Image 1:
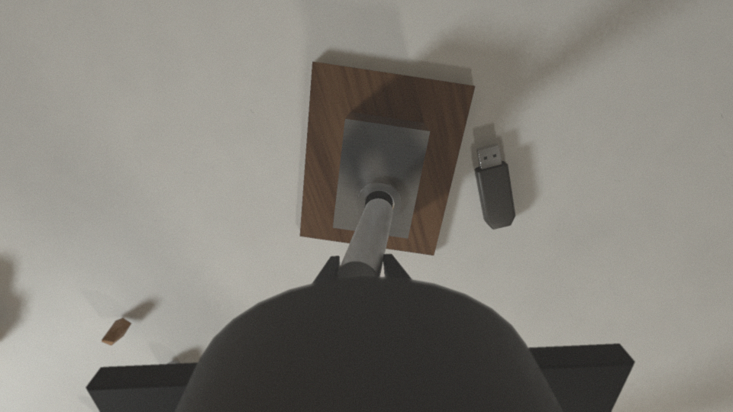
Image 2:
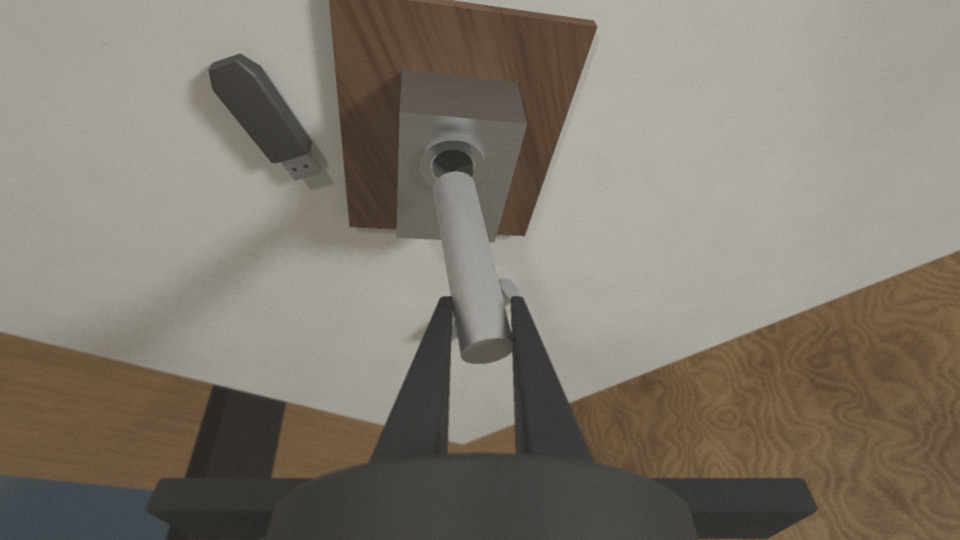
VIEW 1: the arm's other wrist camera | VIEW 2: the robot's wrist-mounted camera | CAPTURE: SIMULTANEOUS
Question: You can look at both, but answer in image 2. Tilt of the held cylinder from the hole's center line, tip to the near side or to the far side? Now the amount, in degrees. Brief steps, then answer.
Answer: If it were straight, the held cylinder would be seen about 42° from end-on
It's seen about 44° from end-on
Its rear end leans 44 - 42 = 2° to the far side, so its tip points to the near side
=> 2 degrees to the near side

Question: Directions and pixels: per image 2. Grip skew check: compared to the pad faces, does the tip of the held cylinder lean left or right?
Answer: Left

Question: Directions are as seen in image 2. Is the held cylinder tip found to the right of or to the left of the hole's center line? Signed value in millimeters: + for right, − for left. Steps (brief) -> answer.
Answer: Tip at (453, 187), hole at (452, 168)
Gap along the axis ≈ 10.6 mm
Pushed straight in, it lands at (452, 168)
Its miss has a component of 0.0 px right
Scale that way ≈ 2.79 px/mm
Offset = 0.0 / 2.79 = 0.0 mm
=> 0.0
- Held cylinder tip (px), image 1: (378, 212)
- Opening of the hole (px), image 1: (379, 204)
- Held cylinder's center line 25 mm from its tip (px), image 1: (372, 232)
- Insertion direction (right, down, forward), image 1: [0.04, -0.37, 0.93]
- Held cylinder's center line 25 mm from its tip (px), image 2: (465, 243)
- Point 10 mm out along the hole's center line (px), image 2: (453, 186)
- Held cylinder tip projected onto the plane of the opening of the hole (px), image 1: (379, 204)

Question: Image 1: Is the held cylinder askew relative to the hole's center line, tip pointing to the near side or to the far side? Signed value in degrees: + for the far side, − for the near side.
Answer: 2

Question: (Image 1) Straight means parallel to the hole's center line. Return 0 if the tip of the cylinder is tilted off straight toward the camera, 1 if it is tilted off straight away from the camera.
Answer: 1
